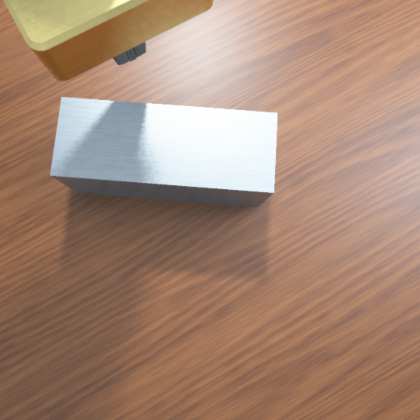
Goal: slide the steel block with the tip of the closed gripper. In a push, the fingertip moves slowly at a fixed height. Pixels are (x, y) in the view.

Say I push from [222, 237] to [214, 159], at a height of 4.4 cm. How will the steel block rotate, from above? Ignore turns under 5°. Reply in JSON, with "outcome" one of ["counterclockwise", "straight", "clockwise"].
{"outcome": "counterclockwise"}
